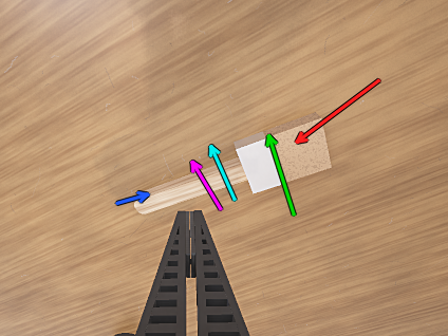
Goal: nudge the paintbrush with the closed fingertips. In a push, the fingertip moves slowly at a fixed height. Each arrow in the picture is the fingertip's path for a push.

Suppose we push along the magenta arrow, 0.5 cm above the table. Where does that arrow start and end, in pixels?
From (220, 208) to (192, 162)

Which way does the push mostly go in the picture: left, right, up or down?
up

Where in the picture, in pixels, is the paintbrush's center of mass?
(245, 167)

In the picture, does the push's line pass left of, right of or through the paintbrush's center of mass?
Left of it

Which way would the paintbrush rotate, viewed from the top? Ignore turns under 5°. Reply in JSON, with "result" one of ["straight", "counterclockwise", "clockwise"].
{"result": "clockwise"}
